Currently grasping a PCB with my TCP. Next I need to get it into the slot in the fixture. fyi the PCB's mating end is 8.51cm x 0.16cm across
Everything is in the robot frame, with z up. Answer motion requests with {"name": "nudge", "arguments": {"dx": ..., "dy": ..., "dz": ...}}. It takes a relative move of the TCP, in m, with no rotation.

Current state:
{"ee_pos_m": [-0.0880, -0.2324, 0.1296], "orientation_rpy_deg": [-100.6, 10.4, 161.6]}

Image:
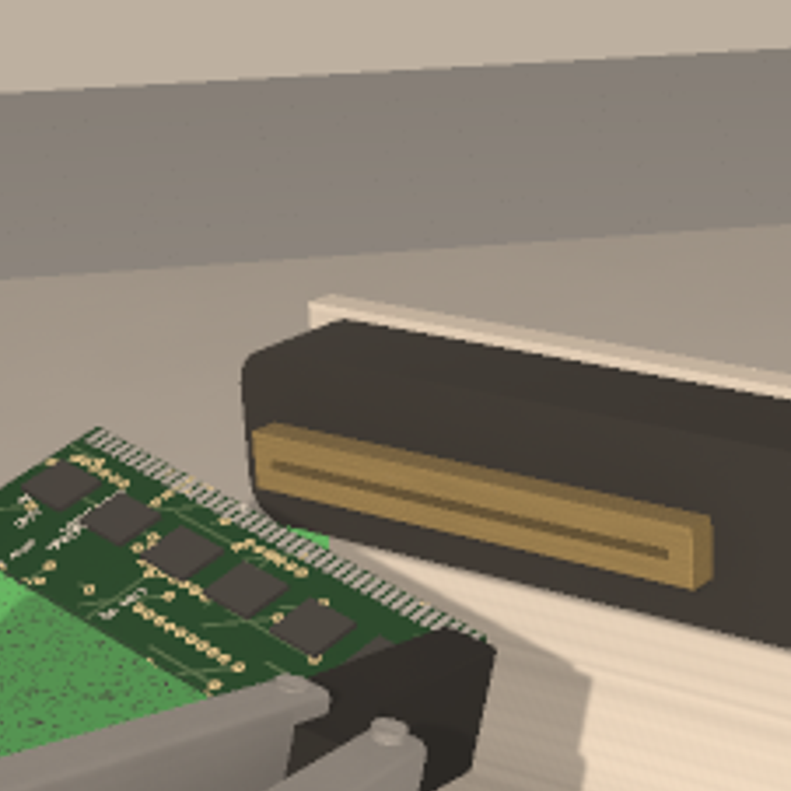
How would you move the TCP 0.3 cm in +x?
{"name": "nudge", "arguments": {"dx": 0.0030, "dy": 0.0000, "dz": 0.0000}}
